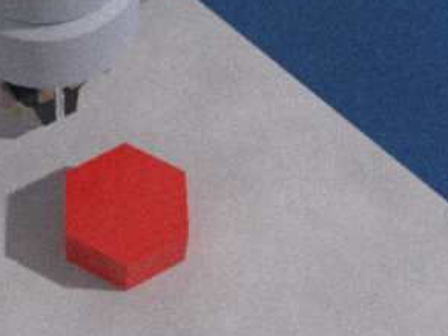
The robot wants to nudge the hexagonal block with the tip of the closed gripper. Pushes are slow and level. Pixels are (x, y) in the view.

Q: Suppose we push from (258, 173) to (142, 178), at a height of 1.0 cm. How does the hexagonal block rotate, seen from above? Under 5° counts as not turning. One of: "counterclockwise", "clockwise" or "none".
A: counterclockwise

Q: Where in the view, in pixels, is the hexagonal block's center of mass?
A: (125, 216)

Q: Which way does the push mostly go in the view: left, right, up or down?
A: left
